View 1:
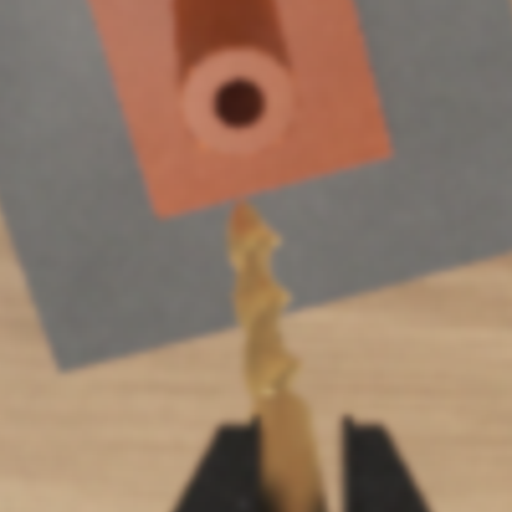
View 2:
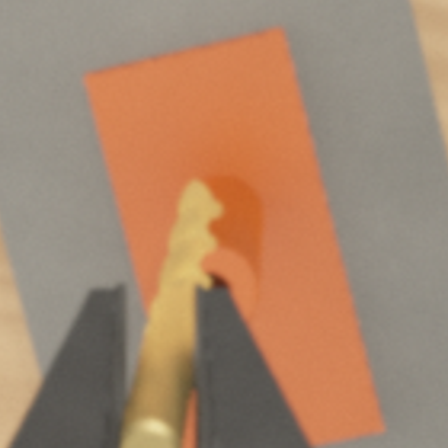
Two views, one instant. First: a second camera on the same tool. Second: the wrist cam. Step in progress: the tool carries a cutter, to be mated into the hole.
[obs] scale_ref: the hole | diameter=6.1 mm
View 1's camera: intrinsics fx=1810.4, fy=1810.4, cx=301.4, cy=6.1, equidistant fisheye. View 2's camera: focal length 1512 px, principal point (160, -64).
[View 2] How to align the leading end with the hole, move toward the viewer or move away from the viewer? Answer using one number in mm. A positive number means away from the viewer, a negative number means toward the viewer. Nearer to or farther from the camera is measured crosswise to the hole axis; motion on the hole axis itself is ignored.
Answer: 13.2
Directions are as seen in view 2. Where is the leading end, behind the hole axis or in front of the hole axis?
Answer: In front
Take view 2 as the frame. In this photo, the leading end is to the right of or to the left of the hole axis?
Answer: Left
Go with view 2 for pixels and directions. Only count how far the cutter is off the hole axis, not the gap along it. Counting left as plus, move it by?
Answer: -3.3 mm
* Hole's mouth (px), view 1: (239, 103)
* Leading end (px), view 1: (250, 221)
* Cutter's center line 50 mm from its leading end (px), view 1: (286, 457)
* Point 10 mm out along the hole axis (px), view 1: (244, 137)
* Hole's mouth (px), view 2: (210, 293)
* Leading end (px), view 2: (202, 199)
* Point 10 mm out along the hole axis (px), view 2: (206, 319)
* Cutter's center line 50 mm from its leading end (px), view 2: (173, 336)
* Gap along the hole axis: 1.3 mm
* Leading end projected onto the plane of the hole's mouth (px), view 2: (203, 196)
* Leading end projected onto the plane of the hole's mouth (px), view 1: (249, 216)
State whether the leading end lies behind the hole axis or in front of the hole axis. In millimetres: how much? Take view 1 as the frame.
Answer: Behind, 13.6 mm
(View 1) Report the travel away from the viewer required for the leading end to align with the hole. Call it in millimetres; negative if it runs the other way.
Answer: -13.6
